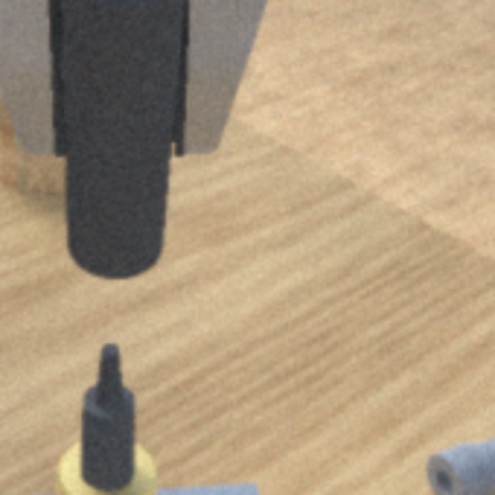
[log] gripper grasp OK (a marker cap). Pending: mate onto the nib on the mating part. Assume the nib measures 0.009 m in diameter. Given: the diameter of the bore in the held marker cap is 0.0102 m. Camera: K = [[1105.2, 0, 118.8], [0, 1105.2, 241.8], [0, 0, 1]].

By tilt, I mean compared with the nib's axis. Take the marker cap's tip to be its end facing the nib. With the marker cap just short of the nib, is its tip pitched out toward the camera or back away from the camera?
Back away from the camera

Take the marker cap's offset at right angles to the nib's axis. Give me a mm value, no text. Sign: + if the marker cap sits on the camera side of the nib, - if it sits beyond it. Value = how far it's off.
10.3
